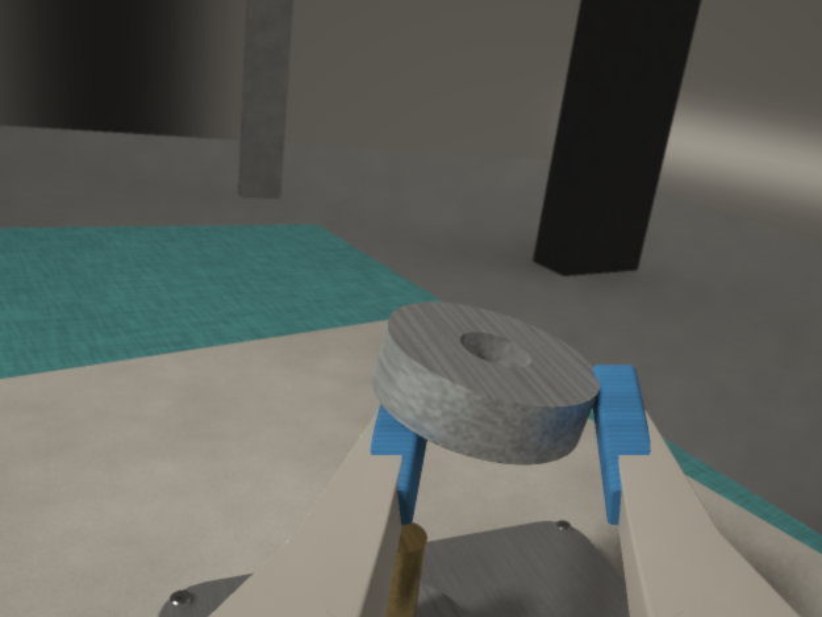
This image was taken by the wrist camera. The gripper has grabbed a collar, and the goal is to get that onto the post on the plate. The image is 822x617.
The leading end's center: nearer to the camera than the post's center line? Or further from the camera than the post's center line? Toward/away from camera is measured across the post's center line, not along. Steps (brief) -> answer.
Leading end at (477, 403), post at (401, 535)
Gap along the axis ≈ 31.7 mm
Pushed straight on, it lands at (453, 545)
Its miss has a component of 3.0 px nearer to the camera
Scale that way ≈ 3.2 px/mm
Offset = 3.0 / 3.2 = 0.9 mm
So: nearer
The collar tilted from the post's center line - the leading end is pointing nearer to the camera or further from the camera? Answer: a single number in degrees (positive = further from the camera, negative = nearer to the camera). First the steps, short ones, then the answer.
Leading end at (477, 403)
10 mm back along its center line: (493, 355)
If it were straight, that would be at (486, 353)
The difference has a component of 0.0 px further from the camera
At about 2.17 px/mm, that's 0.0 / 2.17 = 0.0 mm
Its top leans asin(0.0 / 10) = 0° that way
So: 0
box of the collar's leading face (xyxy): [372, 352, 578, 465]
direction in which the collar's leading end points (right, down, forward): [-0.31, 0.90, 0.32]
